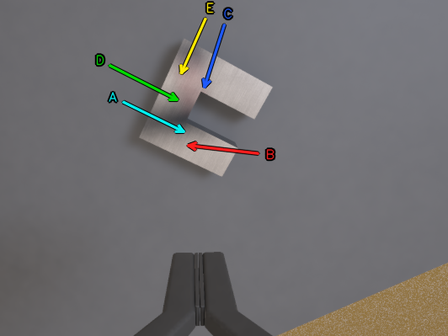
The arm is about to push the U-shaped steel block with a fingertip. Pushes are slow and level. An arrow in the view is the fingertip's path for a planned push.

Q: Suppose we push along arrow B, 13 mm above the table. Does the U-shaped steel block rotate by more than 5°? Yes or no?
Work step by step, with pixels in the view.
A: The push goes from [257, 153] to [188, 145].
In the view, it goes mostly left.
The center of mass is at [200, 108].
The push's line passes below the center of mass.
Pushing left, below the center of mass, turns it clockwise.
Answer: Yes
